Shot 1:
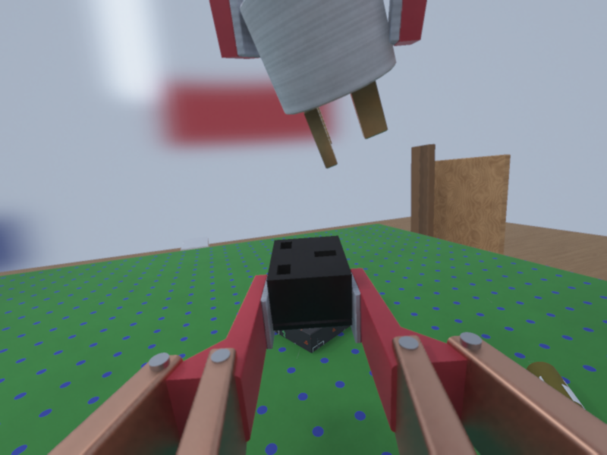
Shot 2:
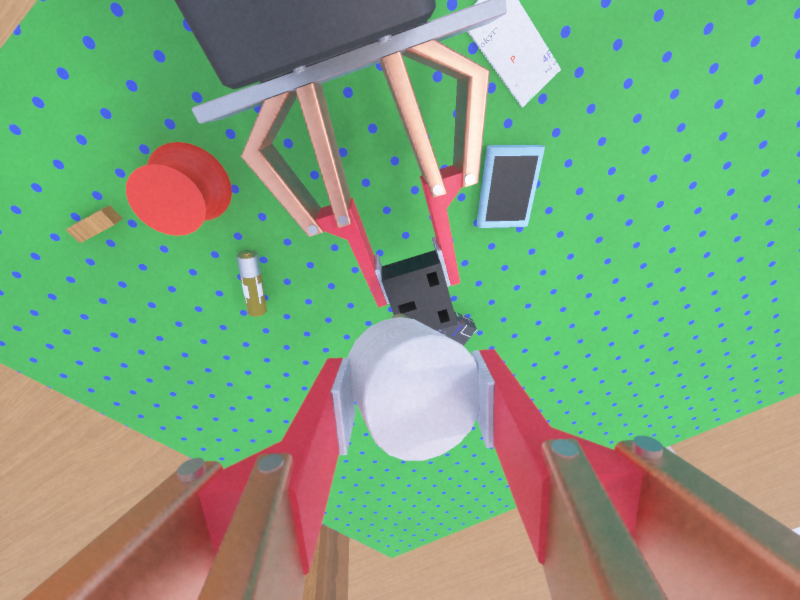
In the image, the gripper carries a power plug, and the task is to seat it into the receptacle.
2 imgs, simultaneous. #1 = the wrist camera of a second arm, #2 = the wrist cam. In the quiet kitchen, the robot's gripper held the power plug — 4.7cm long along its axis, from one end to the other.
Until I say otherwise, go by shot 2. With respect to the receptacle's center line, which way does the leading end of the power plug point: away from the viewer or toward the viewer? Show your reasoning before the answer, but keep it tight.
Leading end at (383, 354)
30 mm back along its center line: (407, 379)
If it were straight, that would be at (383, 403)
The difference has a component of 17.6 px toward the viewer
At about 2.43 px/mm, that's 17.6 / 2.43 = 7.2 mm
Its tail end leans asin(7.2 / 30) = 14° that way, so its leading end points away from the viewer
Final answer: Away
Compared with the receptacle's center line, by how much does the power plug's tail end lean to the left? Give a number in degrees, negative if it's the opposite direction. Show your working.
Leading end at (383, 354)
30 mm back along its center line: (407, 379)
If it were straight, that would be at (383, 403)
The difference has a component of 26.5 px to the right
At about 3.02 px/mm, that's 26.5 / 3.02 = 8.8 mm
Its tail end leans asin(8.8 / 30) = 17° that way, so its leading end points to the left
Final answer: -17
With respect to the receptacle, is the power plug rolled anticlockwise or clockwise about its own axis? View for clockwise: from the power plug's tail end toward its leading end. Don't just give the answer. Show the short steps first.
Across its leading end, its midline runs from (356, 364) to (408, 344)
Matched to the receptacle, that would run from (357, 366) to (408, 342)
So it's rolled about 4° clockwise
Final answer: Clockwise
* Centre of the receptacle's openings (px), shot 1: (307, 254)
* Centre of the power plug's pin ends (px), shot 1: (354, 142)
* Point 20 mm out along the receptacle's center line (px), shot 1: (304, 209)
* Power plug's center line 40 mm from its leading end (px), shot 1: (311, 9)
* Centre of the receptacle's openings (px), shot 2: (420, 303)
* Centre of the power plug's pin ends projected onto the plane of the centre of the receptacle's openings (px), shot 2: (383, 307)
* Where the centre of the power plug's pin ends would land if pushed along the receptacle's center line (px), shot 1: (354, 255)
